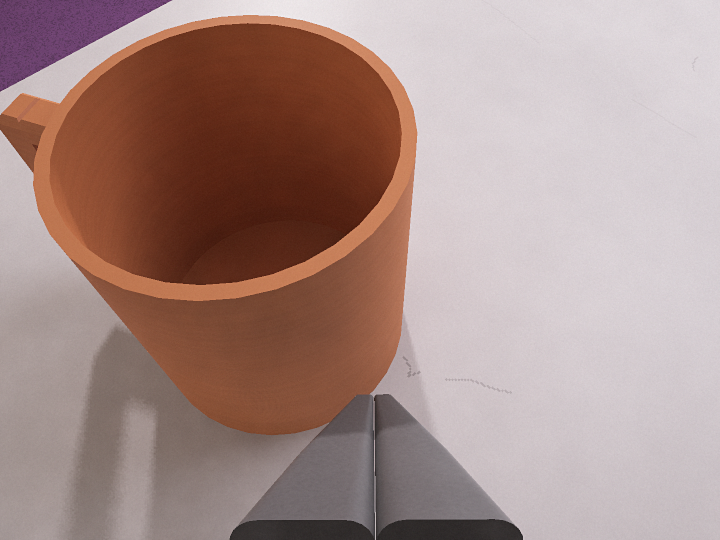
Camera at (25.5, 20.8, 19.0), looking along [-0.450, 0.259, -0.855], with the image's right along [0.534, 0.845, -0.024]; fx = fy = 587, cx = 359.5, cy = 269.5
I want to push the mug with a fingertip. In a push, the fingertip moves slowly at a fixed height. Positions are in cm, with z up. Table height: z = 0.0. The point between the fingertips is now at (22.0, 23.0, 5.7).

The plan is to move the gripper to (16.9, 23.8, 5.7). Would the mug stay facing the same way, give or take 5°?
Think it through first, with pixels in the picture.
The push goes from (373, 413) to (295, 243).
In the picture, it goes mostly up.
The center of mass is at (248, 253). Projected to the push's height, it's at (235, 216).
The push's line passes right of the center of mass.
Pushing up, right of the center of mass, turns it counterclockwise.
Answer: No

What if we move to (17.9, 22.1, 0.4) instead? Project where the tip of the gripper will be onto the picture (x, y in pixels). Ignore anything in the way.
(287, 376)
